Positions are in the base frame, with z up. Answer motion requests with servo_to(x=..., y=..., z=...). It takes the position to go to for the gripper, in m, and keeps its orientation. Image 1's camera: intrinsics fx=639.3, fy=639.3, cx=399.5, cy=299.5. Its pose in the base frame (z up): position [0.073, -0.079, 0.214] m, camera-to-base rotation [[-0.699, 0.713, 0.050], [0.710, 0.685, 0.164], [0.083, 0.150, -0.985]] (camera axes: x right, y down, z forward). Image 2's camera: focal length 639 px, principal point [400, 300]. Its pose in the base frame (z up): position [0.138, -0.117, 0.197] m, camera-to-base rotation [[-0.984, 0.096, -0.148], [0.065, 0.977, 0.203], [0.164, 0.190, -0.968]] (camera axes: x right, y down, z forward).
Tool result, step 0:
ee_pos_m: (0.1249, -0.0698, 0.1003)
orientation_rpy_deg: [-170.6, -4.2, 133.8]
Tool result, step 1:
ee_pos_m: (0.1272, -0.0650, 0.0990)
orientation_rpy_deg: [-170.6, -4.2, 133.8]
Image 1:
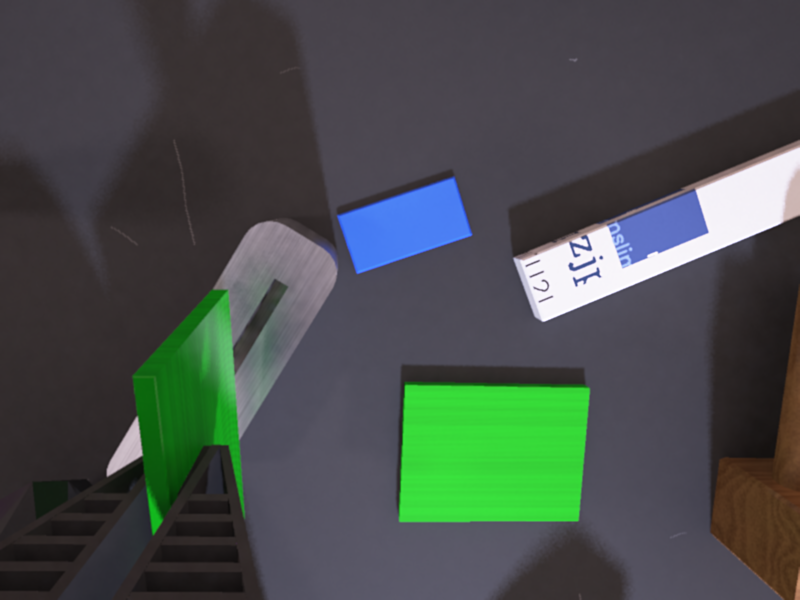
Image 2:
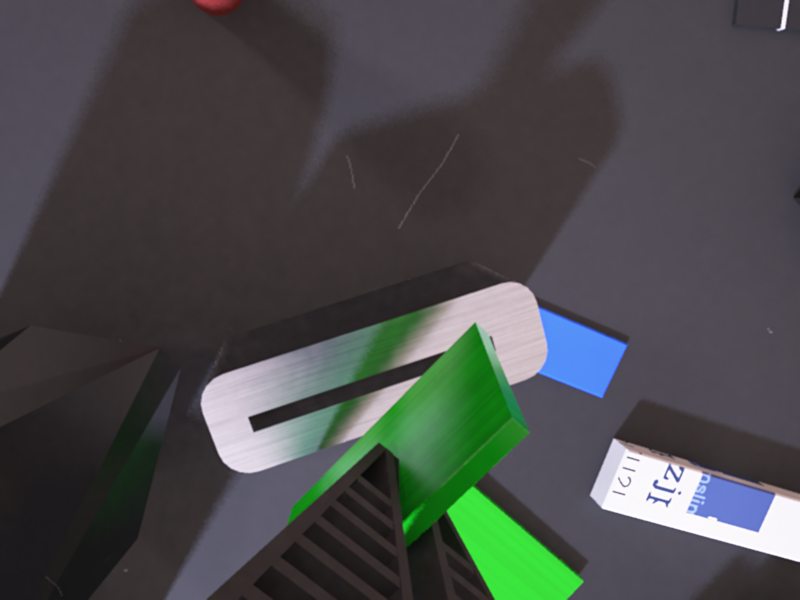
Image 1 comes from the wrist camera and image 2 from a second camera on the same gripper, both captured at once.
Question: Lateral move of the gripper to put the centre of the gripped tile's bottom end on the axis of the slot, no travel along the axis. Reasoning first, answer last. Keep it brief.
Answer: Now at (0.1272, -0.0650, 0.0990)
Move by (0.0006, -0.0049, 0.0000)
x: 0.1272 + 0.0006 = 0.1278
y: -0.0650 - 0.0049 = -0.0699
z: 0.0990 + 0.0000 = 0.0990
So: servo_to(x=0.1278, y=-0.0699, z=0.0990)
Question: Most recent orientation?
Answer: [-170.6, -4.2, 133.8]
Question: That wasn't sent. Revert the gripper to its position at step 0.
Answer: servo_to(x=0.1249, y=-0.0698, z=0.1003)
